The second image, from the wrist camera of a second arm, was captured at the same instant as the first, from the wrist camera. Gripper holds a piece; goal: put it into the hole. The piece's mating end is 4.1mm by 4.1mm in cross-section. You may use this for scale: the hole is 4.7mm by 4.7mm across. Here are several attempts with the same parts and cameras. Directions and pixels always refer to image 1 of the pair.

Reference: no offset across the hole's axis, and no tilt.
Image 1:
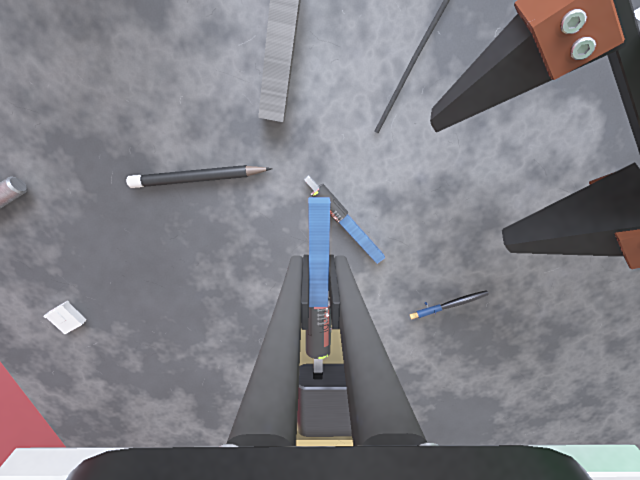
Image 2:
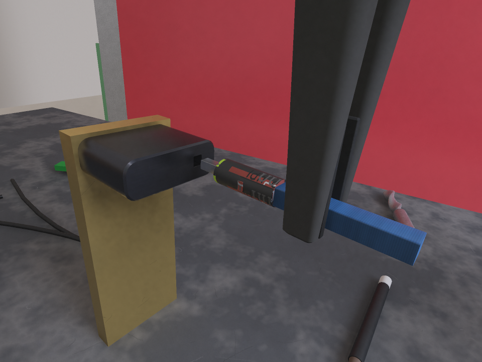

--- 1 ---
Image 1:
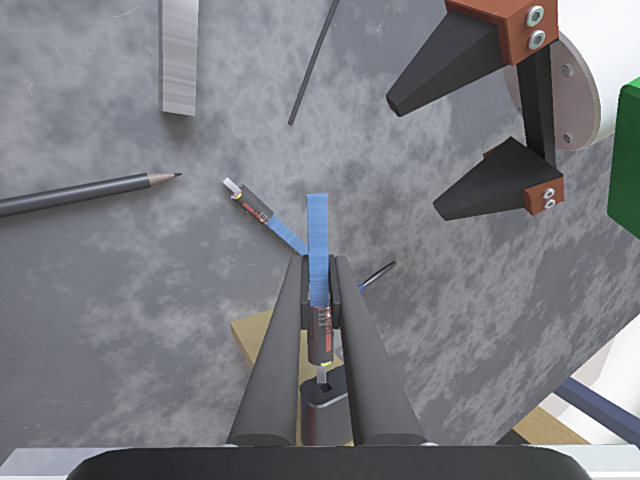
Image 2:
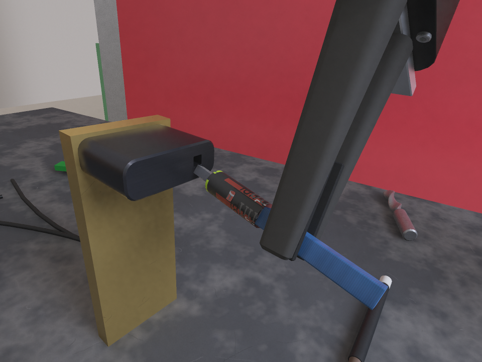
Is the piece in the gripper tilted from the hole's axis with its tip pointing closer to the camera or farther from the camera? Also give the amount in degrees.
10° closer
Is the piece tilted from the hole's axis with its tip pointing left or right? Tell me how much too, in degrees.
2° right
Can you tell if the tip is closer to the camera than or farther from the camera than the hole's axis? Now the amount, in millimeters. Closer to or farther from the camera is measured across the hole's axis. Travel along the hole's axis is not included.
3.4 mm farther
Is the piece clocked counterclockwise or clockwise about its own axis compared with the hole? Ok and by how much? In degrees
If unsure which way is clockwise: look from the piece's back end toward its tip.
29° clockwise
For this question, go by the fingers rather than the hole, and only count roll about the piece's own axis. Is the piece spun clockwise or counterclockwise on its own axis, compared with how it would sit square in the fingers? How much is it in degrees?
0°
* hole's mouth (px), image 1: (325, 387)
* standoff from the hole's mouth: 0.5 mm
